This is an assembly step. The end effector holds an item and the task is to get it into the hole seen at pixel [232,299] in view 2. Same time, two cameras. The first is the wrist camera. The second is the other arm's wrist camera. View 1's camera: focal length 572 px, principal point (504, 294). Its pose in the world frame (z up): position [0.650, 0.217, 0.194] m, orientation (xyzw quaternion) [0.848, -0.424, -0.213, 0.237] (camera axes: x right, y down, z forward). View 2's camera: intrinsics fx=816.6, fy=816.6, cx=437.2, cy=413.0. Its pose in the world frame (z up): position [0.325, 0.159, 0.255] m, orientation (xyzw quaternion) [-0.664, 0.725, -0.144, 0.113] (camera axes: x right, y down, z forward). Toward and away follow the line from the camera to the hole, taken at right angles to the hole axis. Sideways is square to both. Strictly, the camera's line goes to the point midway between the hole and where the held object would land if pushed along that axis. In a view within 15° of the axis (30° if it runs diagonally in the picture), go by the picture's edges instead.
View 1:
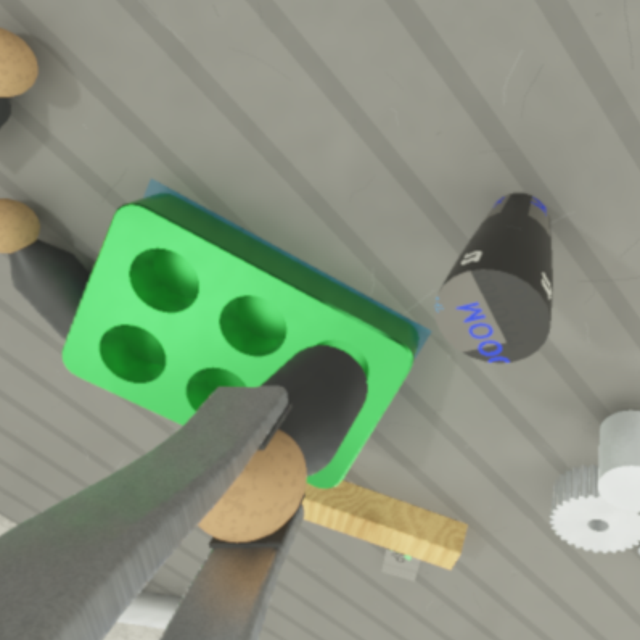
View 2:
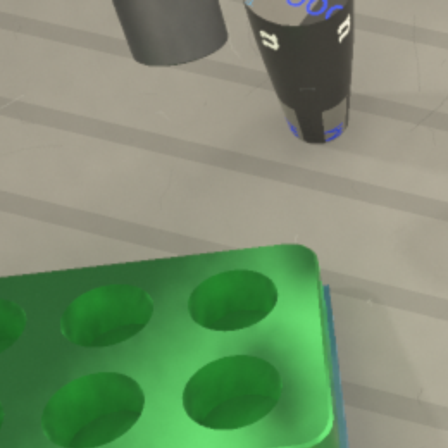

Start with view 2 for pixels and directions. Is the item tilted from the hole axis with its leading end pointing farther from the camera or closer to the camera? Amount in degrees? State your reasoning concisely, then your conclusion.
If it were straight, the item would be seen about 65° from end-on
It's seen about 72° from end-on
Its rear end leans 72 - 65 = 7° farther from the camera, so its leading end points closer to the camera
Answer: 7 deg closer

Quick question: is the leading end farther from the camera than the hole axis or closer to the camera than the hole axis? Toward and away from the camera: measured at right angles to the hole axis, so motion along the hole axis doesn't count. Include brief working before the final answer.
View 2: leading end at (181, 46), hole at (232, 299)
View 1: leading end at (325, 385), hole at (336, 369)
Let g be the gap along the axis, d the offset away from view 2's camera, and s the offset to the right in view 2
s ≈ 5.3 mm
In view 2 it looks 69.3 mm out along the axis: 0.76 g + 0.65 d - 0.01 s = 69.3
In view 1 it looks 5.8 mm out along the axis: 0.52 g - 0.84 d - 0.15 s = 5.8
Solving: g = 64.1 mm, d = 31.8 mm
Answer: farther
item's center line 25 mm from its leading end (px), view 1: (296, 421)
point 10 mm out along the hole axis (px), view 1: (329, 380)
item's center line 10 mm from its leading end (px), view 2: (168, 8)
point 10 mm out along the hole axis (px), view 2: (225, 274)
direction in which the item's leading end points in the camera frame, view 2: [0.11, 0.70, 0.71]
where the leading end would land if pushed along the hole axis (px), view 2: (231, 234)
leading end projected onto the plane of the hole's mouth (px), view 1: (370, 308)
